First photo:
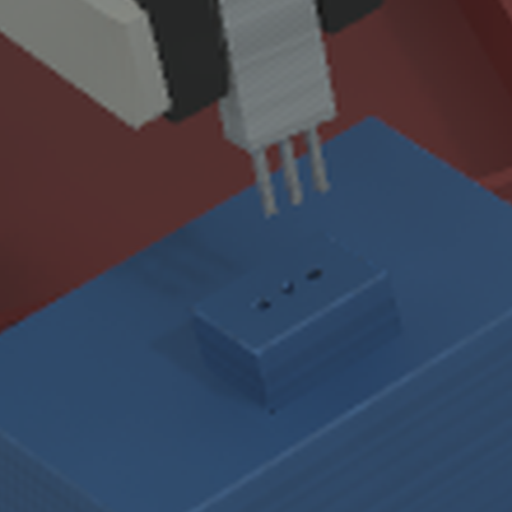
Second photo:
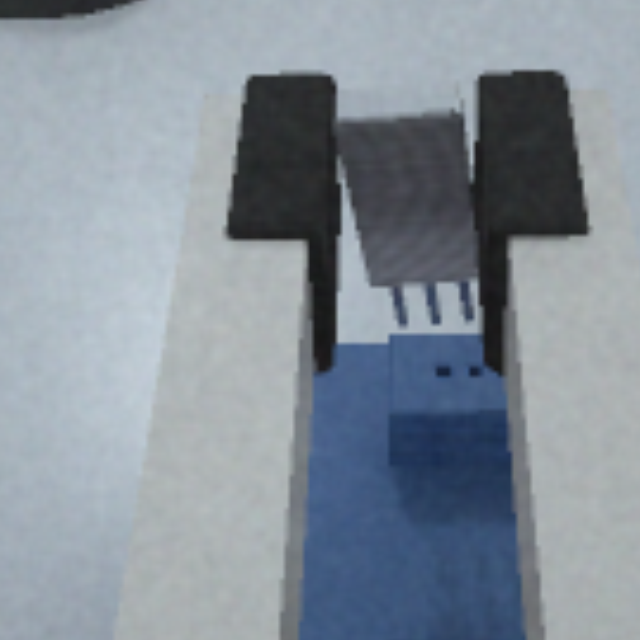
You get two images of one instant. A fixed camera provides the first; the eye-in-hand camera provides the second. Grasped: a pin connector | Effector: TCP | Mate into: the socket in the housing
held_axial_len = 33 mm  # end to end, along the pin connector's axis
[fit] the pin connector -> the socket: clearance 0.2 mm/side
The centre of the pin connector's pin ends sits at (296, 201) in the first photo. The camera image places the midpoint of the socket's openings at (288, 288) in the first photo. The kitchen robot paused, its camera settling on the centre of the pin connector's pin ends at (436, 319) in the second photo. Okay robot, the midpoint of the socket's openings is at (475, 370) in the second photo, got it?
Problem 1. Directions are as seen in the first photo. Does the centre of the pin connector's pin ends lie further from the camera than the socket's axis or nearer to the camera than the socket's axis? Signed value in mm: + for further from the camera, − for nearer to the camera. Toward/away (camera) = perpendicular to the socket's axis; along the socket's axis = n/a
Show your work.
The first photo: tip at (296, 201), socket at (288, 288)
The second photo: tip at (436, 319), socket at (475, 370)
Let g be the gap along the axis, d the offset away from the first photo's camera, and s the offset to the right in the first photo
s ≈ 3.4 mm
In the first photo it looks 9.0 mm out along the axis: 0.79 g + 0.61 d = 9.0
In the second photo it looks 5.2 mm out along the axis: 0.66 g - 0.68 d + 0.33 s = 5.2
Solving: g = 9.2 mm, d = 2.9 mm
So: 2.9
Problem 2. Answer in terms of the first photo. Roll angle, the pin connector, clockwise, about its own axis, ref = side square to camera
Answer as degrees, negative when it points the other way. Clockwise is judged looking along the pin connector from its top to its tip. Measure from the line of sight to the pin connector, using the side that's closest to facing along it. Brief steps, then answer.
Across its tip, its midline runs from (266, 214) to (325, 188)
Square to the camera, that would run from (259, 205) to (332, 196)
So it's rolled about 31° anticlockwise
So: -31
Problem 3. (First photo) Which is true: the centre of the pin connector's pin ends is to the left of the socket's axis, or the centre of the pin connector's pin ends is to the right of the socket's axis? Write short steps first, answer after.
Tip at (296, 201), socket at (288, 288)
Gap along the axis ≈ 9.2 mm
Pushed straight in, it lands at (313, 267)
Its miss has a component of 30.3 px to the right
Scale that way ≈ 9.01 px/mm
Offset = 30.3 / 9.01 = 3.4 mm
So: Right
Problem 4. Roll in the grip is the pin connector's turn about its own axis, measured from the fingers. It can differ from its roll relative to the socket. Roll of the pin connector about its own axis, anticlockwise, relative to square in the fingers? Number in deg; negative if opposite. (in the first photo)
-1
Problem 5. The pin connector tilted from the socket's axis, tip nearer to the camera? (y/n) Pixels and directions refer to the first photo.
Yes
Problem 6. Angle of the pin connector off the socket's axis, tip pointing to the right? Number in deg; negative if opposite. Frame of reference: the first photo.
-3
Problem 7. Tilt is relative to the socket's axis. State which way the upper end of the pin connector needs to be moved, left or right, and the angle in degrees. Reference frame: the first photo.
Left, 3 degrees
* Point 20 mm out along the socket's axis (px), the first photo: (248, 141)
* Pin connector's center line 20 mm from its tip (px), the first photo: (262, 34)
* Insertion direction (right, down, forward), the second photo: [0.00, 0.77, 0.63]
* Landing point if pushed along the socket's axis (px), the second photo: (435, 376)
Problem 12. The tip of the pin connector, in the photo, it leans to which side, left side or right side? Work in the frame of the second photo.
right
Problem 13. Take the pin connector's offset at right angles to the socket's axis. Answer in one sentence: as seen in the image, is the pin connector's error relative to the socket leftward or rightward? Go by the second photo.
Its error is leftward.
